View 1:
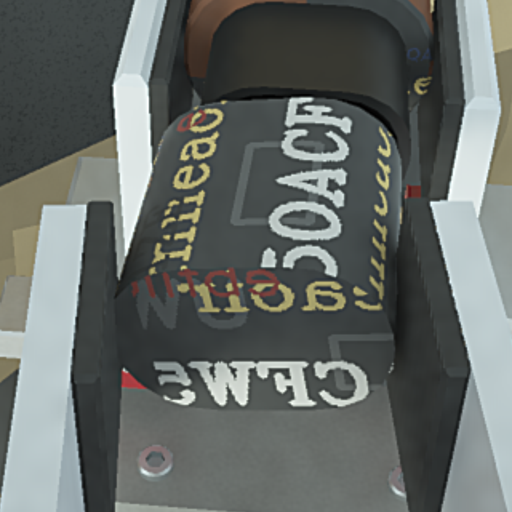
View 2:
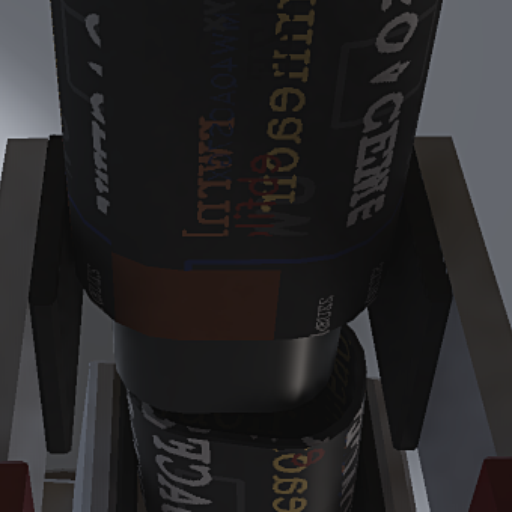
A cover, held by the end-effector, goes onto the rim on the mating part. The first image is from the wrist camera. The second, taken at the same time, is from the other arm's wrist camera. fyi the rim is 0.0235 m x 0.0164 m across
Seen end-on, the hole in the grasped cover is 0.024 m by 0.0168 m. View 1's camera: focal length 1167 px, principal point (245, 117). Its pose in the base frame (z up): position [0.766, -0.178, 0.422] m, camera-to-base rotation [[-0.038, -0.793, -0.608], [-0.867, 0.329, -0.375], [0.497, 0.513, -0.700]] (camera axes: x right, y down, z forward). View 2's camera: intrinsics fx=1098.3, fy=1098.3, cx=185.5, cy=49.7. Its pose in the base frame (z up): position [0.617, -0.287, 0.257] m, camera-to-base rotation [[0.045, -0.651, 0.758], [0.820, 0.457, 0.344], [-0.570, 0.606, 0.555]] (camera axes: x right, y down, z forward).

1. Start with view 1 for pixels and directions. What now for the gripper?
Swing the cover's rear end 3° right, pivoting on its leading end. Turn it 10° clockwise, as seen from its rear end. Move the cover 2.4 mm right. Then push it straight on.

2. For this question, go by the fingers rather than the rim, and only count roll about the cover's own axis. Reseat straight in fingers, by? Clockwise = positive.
+10°

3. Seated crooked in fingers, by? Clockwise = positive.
-10°
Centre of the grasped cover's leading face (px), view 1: (278, 168)
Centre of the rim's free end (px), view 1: (302, 149)
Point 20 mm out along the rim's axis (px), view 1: (293, 282)
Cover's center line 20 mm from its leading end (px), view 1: (255, 306)
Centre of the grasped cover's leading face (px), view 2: (245, 363)
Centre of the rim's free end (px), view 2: (224, 343)
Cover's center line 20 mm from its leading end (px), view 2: (246, 458)
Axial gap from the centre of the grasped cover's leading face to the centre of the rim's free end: 3.0 mm
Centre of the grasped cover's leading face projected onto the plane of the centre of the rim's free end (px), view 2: (246, 347)
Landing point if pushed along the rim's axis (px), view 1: (280, 151)
